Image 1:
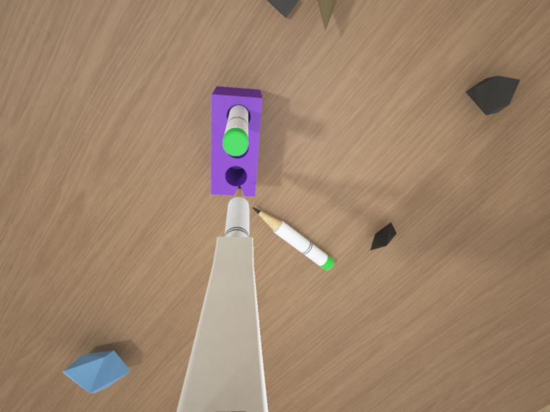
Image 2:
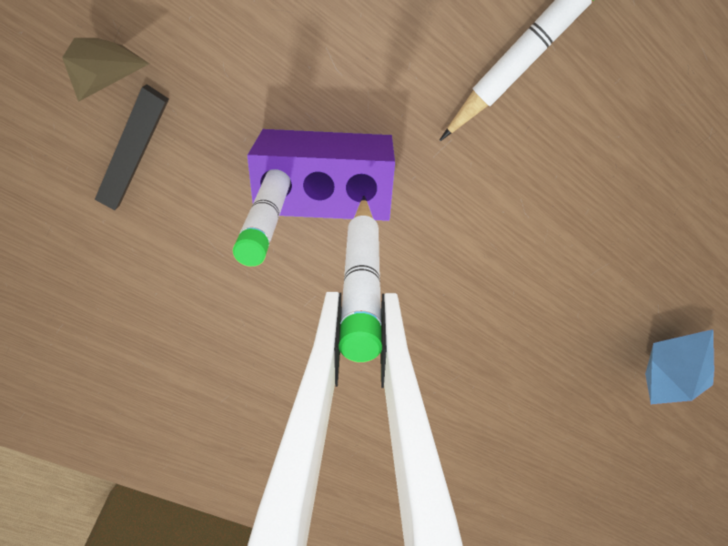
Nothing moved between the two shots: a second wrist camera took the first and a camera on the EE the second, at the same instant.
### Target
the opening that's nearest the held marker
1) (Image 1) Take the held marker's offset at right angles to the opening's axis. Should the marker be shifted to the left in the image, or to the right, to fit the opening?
It should be shifted to the left.
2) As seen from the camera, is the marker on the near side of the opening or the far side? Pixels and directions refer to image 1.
far
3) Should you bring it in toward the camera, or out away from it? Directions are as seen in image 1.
In toward the camera
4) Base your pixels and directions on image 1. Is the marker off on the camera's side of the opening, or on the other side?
the other side
